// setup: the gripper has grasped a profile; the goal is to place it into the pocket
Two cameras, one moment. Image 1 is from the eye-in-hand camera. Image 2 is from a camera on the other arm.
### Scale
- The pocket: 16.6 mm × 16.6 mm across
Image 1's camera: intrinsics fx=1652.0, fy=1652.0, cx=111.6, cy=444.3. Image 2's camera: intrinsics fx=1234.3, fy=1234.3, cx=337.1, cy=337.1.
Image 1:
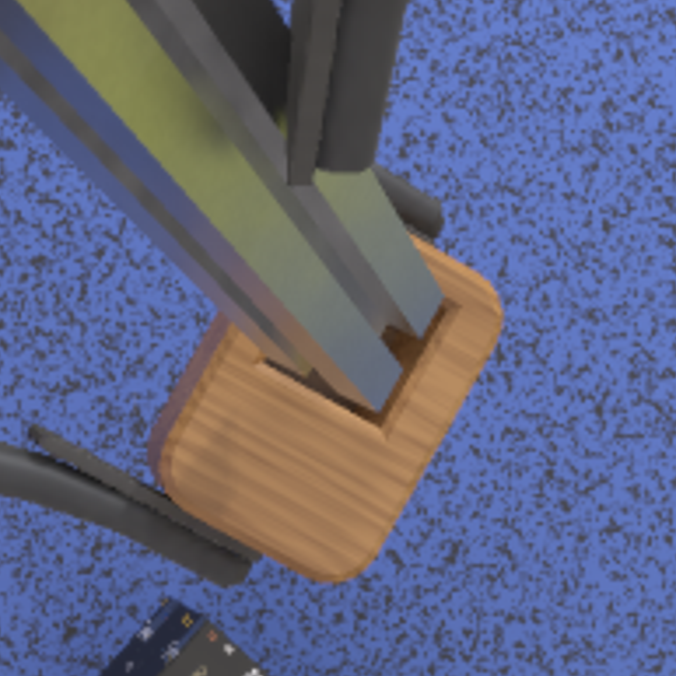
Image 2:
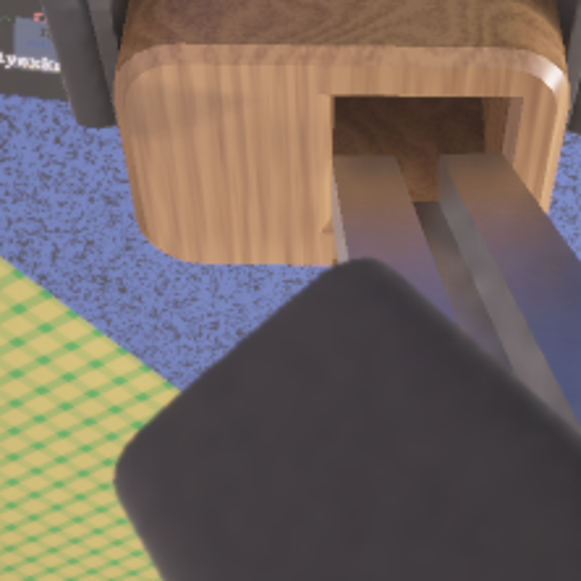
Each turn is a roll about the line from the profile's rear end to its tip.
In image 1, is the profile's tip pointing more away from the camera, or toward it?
away

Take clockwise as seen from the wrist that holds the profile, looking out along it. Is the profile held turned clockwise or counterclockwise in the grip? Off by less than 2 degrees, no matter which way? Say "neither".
clockwise

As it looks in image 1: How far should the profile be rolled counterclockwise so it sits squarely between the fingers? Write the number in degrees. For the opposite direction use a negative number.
31

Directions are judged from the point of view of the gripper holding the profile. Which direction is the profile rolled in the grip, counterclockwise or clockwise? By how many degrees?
31 degrees clockwise
